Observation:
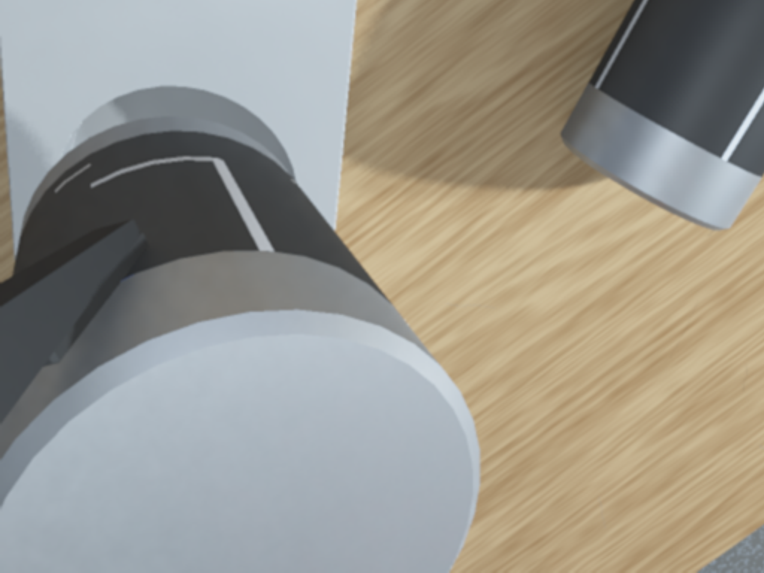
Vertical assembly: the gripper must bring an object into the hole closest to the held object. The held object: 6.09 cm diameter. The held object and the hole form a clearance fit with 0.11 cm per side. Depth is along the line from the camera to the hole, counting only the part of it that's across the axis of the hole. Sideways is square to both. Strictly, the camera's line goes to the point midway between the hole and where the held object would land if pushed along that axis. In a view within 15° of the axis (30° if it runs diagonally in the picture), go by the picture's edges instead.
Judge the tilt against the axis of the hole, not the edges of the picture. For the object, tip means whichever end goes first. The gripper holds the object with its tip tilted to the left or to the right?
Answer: The tip is tilted to the left.
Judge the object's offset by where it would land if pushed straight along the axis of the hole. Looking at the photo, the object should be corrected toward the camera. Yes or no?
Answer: No
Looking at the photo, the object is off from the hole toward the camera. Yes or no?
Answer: Yes
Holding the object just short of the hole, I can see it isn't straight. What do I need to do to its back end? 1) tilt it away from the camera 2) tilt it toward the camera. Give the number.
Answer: 1
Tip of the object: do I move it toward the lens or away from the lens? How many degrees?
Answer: Toward the lens, 6.3°
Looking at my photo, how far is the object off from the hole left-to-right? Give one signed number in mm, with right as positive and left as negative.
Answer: +1.3 mm
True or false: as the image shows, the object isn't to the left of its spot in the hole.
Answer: True
